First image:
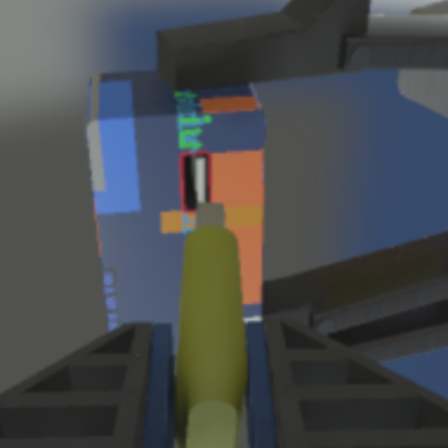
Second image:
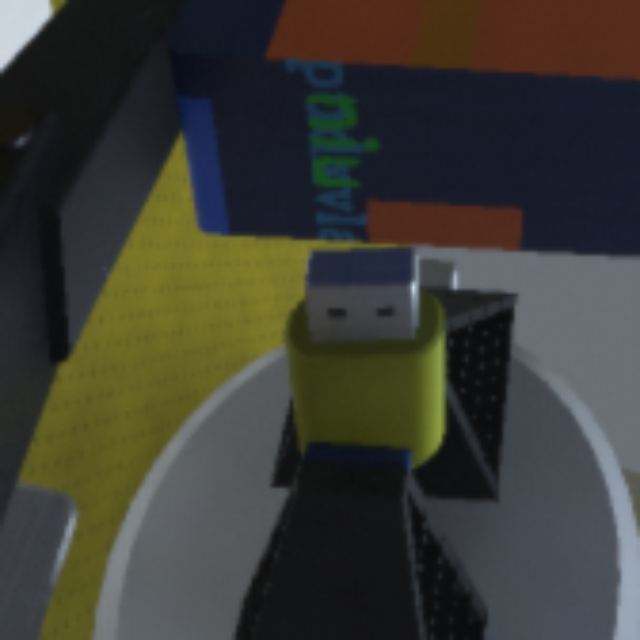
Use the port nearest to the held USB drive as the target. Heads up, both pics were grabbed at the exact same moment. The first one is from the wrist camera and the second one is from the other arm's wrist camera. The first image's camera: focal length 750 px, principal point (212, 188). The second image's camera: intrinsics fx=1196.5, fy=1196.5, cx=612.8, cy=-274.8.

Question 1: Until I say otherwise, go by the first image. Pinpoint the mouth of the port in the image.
(196, 182)
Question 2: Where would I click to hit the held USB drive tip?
(207, 232)
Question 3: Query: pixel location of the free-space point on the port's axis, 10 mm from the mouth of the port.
(201, 209)
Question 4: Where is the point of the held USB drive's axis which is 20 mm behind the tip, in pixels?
(208, 306)
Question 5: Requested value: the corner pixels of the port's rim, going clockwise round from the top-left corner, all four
(182, 155), (208, 153), (209, 209), (184, 211)
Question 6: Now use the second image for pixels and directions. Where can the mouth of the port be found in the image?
(377, 131)
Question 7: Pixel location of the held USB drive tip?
(361, 265)
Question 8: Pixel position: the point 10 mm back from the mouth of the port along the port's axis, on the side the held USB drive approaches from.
(380, 197)
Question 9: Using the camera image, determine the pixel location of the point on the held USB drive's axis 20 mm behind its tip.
(367, 357)
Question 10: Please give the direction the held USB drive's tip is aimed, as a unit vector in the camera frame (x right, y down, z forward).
[0.08, -0.81, -0.57]
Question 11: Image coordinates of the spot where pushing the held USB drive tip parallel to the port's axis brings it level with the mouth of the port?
(352, 129)
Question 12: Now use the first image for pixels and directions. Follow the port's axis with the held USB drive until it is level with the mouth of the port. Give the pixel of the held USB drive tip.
(195, 171)
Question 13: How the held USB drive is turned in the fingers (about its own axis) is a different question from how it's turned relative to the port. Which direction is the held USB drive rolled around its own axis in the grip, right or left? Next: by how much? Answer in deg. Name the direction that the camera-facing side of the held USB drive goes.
5.9 deg right
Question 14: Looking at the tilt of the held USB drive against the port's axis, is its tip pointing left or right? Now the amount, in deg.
5.6 deg right
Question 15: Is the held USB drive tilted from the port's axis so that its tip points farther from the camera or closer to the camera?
farther
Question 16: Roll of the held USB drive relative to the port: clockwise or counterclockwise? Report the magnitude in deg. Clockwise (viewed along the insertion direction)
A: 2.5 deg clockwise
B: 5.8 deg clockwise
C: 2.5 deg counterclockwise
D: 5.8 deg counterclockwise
B
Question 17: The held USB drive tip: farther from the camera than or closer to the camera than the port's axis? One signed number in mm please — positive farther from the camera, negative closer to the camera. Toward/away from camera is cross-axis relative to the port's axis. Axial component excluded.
-2.5
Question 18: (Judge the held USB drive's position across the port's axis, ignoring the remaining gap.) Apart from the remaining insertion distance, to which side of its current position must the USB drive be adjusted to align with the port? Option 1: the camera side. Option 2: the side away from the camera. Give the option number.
2
